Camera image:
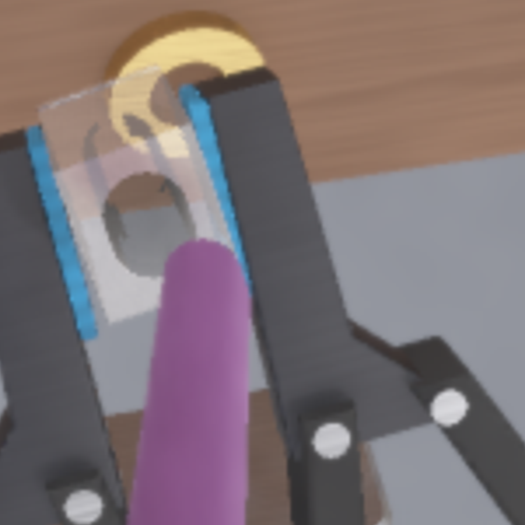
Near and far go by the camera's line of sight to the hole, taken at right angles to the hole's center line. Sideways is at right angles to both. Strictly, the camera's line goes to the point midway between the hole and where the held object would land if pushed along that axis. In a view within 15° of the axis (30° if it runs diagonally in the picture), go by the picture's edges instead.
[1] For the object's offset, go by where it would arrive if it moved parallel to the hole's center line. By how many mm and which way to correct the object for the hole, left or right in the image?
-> 3.0 mm left
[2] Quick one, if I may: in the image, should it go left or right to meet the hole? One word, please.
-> left
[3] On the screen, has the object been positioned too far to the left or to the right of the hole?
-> It has been positioned too far to the right.
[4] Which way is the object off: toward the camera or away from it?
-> Away from the camera, 3.9 mm.
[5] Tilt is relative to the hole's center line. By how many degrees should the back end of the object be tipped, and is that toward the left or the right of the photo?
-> 11.3°, toward the right.
